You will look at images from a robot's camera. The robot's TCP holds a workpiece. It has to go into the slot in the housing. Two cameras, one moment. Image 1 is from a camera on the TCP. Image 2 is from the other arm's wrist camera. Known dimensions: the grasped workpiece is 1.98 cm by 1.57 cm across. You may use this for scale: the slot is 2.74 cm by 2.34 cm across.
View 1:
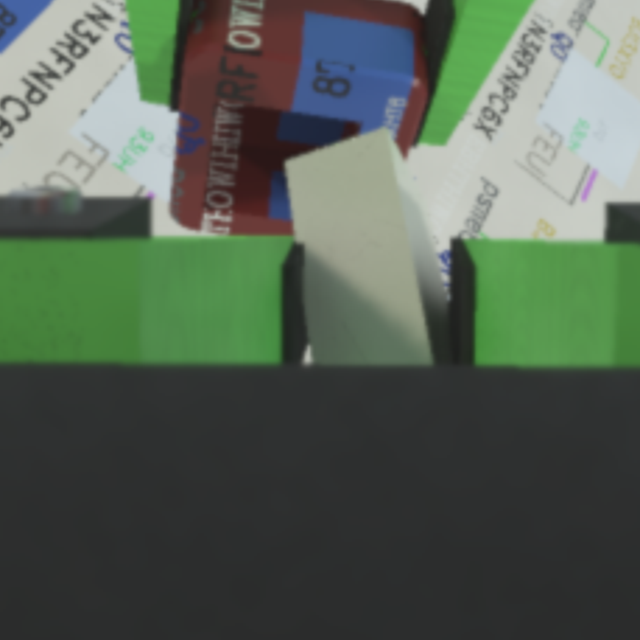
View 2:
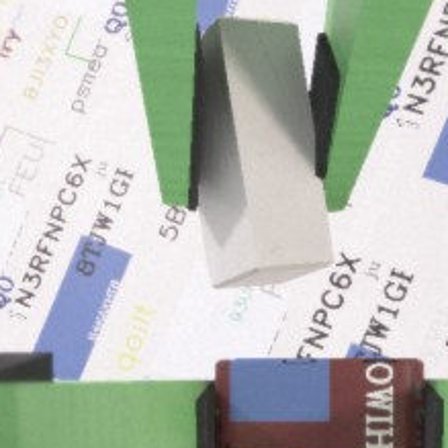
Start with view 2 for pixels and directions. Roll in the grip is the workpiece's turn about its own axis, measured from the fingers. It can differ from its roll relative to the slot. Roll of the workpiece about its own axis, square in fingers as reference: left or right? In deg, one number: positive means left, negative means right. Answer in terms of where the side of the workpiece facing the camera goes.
-19.5
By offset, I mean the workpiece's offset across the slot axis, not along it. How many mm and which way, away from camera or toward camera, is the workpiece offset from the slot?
17 mm toward the camera.
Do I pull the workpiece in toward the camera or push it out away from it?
Push it out away from the camera, 17 mm.
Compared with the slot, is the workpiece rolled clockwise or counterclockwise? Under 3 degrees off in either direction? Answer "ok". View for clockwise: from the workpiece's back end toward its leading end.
counterclockwise
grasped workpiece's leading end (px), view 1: (357, 178)
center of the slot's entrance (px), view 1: (279, 167)
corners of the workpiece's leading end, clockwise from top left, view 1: (291, 158), (382, 127), (419, 197), (336, 224)
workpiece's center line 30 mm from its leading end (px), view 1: (387, 347)
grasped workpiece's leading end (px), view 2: (271, 278)
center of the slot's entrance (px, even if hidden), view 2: (327, 361)
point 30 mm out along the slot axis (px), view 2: (327, 213)
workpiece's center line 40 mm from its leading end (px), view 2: (237, 61)
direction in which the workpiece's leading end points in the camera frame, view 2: [0.16, 0.99, 0.03]
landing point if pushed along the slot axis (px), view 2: (271, 359)
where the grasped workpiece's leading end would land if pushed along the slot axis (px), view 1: (359, 107)
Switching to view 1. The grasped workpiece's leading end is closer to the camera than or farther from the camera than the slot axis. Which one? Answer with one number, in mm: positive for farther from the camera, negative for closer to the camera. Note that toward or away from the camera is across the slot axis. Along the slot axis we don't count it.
-15
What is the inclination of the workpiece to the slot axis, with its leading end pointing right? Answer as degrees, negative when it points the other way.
-8.8
